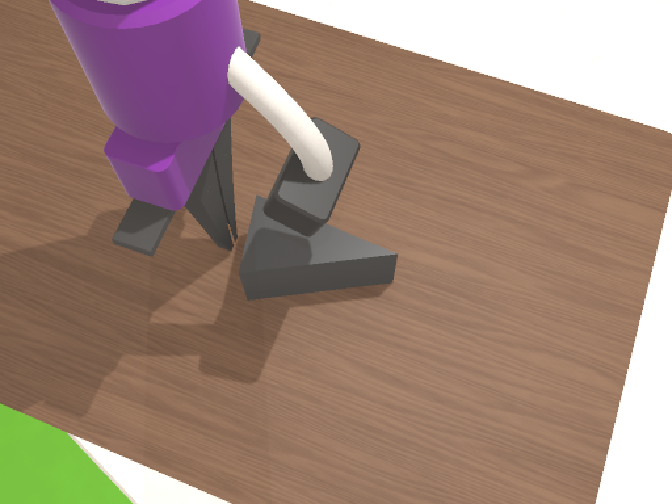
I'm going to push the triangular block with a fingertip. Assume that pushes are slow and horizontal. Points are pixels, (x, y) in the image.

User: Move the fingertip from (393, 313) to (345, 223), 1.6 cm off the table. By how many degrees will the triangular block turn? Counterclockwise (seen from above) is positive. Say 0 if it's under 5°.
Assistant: 48

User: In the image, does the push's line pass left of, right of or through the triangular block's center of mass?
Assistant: Right of it

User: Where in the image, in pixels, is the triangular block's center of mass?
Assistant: (299, 255)
